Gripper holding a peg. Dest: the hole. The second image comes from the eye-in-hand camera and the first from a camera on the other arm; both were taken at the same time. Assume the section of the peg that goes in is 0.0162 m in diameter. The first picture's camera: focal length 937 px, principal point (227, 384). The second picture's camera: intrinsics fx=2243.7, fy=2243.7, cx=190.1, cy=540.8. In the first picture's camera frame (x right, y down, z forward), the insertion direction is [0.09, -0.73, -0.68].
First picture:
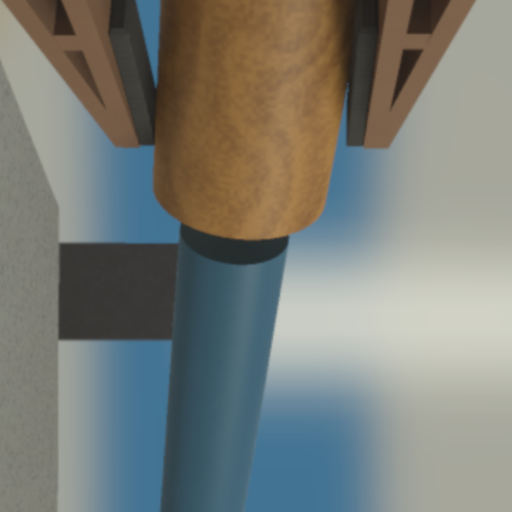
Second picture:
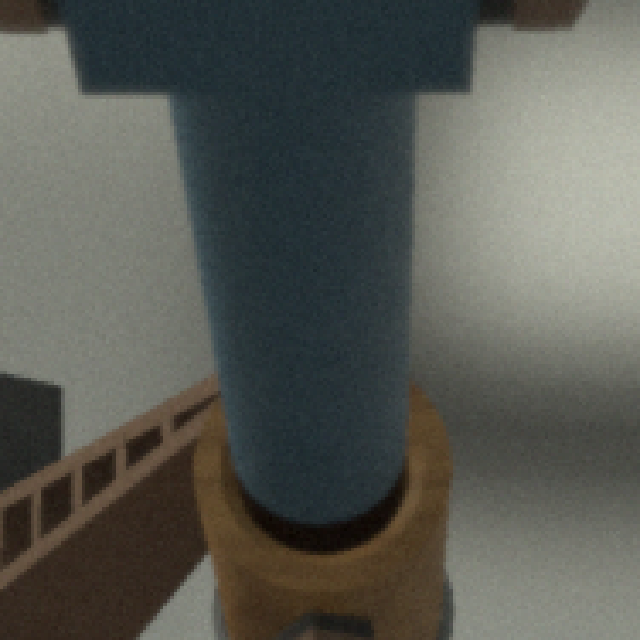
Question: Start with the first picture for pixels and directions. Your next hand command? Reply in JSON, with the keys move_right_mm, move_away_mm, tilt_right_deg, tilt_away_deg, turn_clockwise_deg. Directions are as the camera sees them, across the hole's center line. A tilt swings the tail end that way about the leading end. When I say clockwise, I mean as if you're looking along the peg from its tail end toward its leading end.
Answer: {"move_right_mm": 0.0, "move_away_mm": 0.1, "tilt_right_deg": 0, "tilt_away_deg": 0, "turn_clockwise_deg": 0}
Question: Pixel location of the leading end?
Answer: (234, 232)
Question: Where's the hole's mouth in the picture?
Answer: (239, 189)
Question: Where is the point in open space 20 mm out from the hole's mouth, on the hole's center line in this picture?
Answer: (226, 301)
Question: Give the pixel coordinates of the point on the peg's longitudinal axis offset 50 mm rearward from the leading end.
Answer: (207, 461)
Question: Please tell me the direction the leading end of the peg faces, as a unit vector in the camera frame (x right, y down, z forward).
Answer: [0.09, -0.73, -0.68]
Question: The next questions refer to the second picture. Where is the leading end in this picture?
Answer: (318, 440)
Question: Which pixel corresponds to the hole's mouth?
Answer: (322, 467)
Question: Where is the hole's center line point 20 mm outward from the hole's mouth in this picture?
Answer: (316, 387)
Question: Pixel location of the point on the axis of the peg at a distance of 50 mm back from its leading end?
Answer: (299, 188)
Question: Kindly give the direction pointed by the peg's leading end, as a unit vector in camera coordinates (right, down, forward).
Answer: [0.08, 0.31, 0.95]
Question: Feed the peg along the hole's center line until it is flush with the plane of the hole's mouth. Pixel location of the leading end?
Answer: (320, 467)
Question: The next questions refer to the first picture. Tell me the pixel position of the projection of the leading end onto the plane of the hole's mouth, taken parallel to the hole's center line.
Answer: (239, 190)
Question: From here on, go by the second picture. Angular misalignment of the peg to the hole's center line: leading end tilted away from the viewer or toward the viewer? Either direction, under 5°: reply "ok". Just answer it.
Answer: ok
